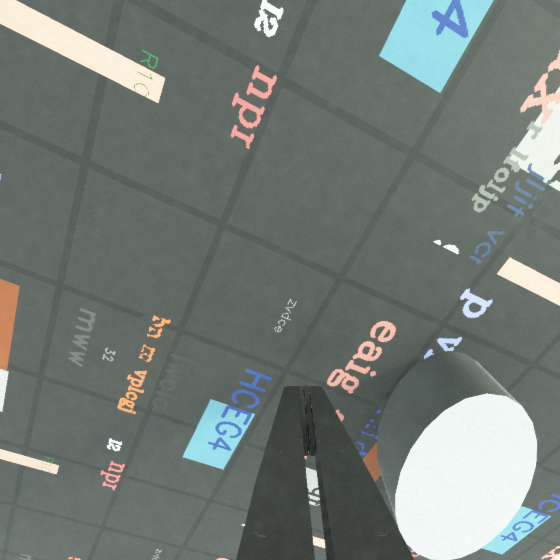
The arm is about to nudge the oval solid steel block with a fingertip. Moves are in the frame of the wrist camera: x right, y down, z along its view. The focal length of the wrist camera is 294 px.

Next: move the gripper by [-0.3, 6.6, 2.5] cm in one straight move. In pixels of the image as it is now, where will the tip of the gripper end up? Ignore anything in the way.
[292, 504]

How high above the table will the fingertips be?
1.2 cm

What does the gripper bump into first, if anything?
Nothing

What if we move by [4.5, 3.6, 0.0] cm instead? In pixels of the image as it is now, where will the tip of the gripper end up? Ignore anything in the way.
[414, 477]

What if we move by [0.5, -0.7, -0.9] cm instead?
[316, 380]
